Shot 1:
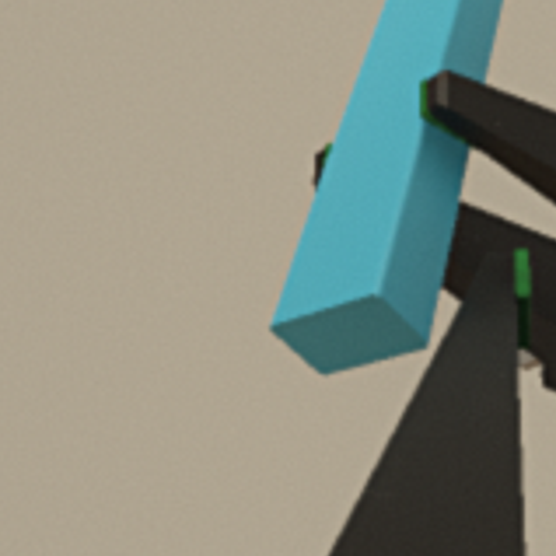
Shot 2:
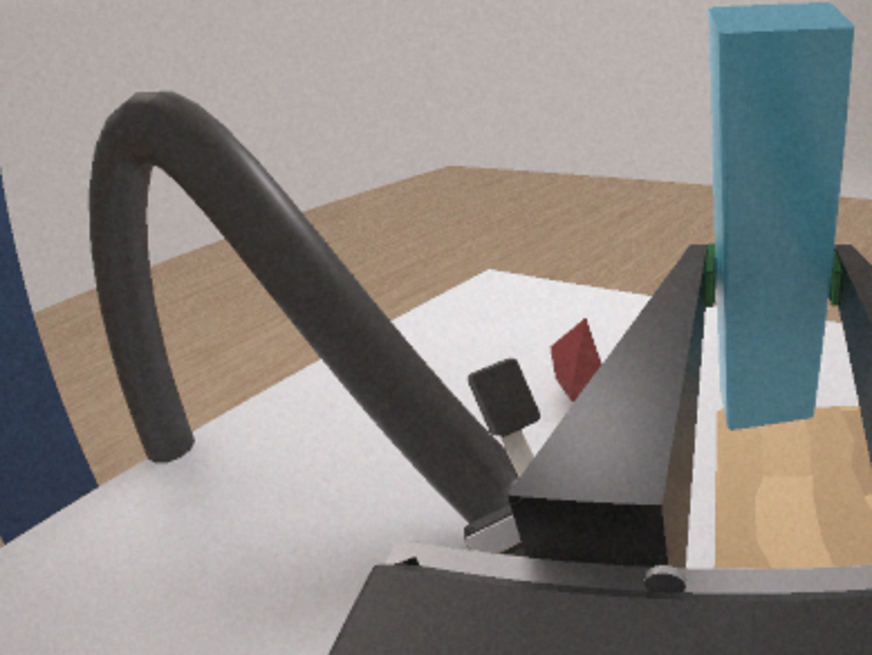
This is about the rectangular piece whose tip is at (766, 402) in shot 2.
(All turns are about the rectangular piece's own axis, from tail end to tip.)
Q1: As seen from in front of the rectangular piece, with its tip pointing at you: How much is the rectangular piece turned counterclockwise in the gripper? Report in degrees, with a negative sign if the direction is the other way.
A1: -10.2
